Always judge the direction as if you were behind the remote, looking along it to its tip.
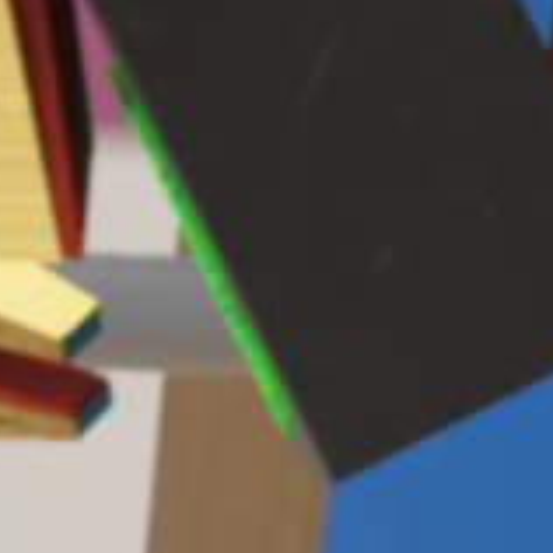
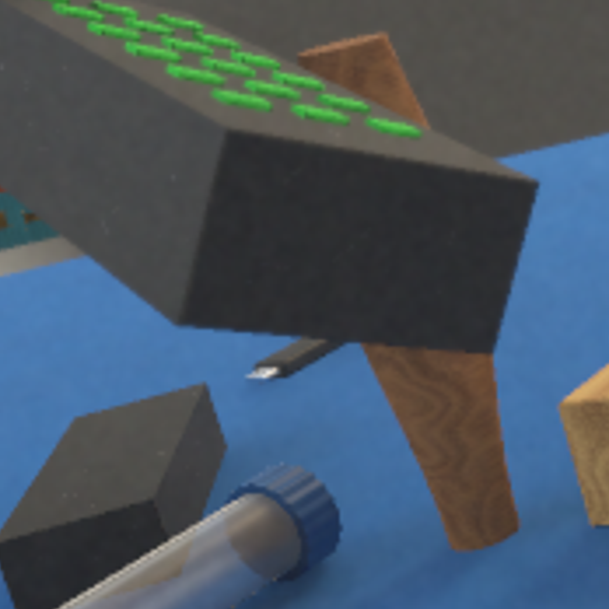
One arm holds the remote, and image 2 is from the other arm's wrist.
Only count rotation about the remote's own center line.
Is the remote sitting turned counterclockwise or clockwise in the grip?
counterclockwise

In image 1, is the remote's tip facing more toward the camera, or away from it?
away
